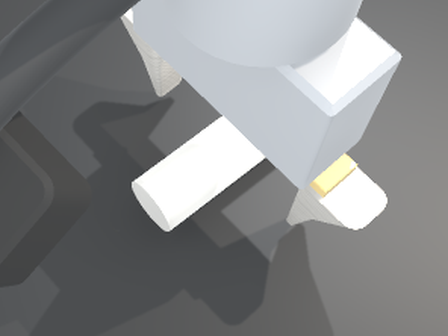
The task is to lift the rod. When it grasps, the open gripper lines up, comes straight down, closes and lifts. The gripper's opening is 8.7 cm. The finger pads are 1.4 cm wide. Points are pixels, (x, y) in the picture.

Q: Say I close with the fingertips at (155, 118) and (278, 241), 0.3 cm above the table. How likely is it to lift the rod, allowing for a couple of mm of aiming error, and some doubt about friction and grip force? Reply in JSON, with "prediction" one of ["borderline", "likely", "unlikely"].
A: {"prediction": "likely"}
